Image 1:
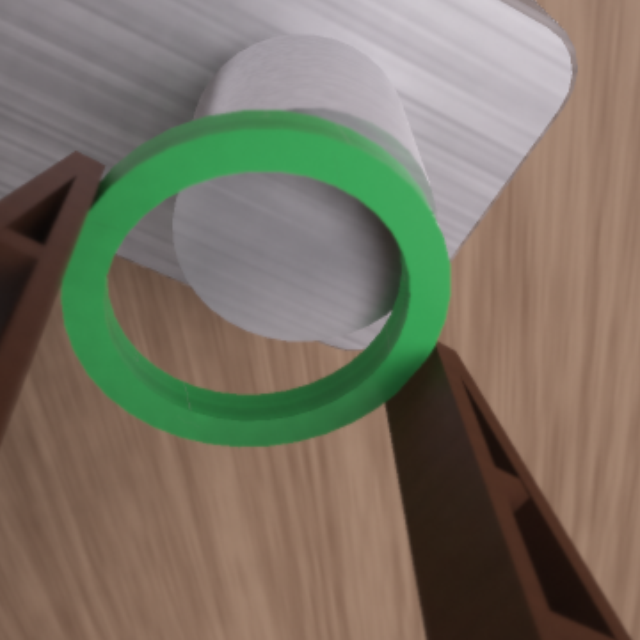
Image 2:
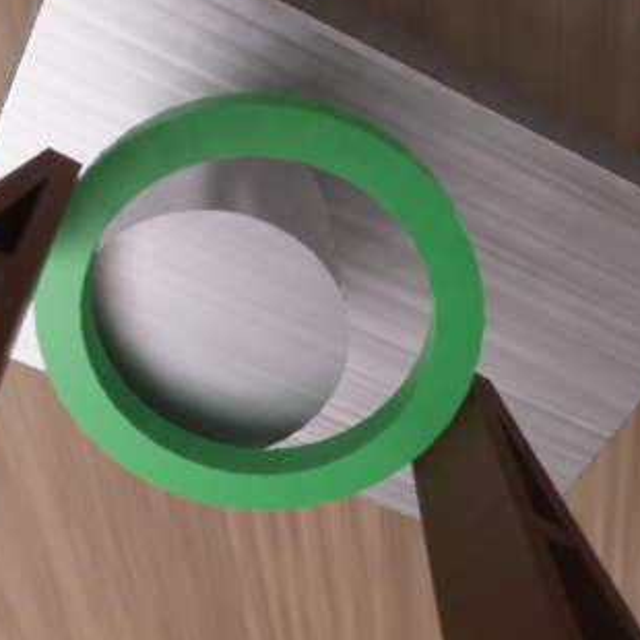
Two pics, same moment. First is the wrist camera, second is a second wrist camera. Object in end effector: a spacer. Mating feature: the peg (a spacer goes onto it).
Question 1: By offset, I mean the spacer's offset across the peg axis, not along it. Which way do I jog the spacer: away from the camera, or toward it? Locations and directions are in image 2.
away

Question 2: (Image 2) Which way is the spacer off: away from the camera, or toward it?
toward

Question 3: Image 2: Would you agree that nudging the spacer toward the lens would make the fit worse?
Yes

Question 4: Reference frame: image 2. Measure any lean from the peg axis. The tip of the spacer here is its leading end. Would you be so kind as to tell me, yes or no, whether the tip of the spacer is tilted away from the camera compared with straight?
Yes

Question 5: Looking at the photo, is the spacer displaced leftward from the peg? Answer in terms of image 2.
No

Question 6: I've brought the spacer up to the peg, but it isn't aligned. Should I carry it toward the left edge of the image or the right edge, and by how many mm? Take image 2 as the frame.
The left edge, 4.6 mm

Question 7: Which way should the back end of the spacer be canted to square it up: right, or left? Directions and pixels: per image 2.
It should be canted right.

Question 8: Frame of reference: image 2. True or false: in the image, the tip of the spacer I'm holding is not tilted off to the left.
True

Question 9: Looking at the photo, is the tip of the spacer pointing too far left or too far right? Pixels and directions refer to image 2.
It's pointing too far right.
